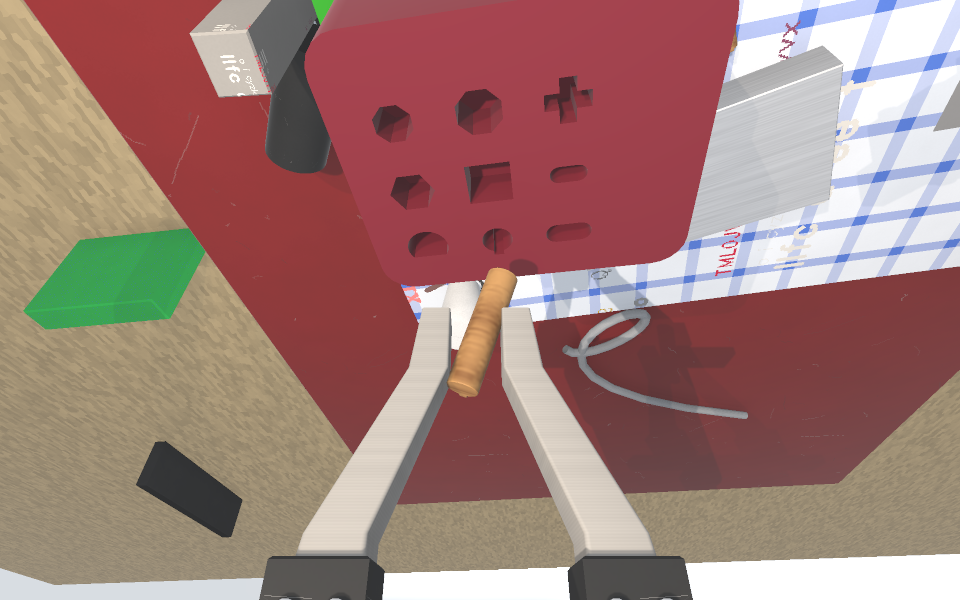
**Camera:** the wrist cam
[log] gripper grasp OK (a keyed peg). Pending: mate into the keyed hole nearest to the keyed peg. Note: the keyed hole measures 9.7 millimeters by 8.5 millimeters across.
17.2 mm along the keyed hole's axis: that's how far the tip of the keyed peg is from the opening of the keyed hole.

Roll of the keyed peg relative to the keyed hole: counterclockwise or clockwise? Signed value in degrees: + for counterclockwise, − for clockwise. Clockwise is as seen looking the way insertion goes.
-8
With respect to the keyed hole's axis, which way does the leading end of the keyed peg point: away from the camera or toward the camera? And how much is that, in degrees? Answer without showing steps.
Toward, 11°
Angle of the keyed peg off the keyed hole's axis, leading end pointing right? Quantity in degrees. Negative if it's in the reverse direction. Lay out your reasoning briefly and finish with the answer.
Leading end at (503, 276)
30 mm back along its center line: (463, 383)
If it were straight, that would be at (508, 377)
The difference has a component of 45.7 px left
At about 4.57 px/mm, that's 45.7 / 4.57 = 10.0 mm
Its rear end leans asin(10.0 / 30) = 19° that way, so its leading end points right
Answer: 19
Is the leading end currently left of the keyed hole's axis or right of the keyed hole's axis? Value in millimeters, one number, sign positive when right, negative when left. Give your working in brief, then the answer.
Leading end at (503, 276), keyed hole at (497, 240)
Gap along the axis ≈ 17.2 mm
Pushed straight in, it lands at (500, 231)
Its miss has a component of 3.6 px right
Scale that way ≈ 3.61 px/mm
Offset = 3.6 / 3.61 = 1.0 mm
Answer: 1.0
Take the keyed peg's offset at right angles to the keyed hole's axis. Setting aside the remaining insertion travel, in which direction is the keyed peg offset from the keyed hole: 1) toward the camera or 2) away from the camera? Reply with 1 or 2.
1
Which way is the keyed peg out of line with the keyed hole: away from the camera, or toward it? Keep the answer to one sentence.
It is out of line toward the camera.
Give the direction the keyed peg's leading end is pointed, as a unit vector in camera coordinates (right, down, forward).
[0.32, -0.83, 0.46]
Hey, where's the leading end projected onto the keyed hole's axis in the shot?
(499, 284)
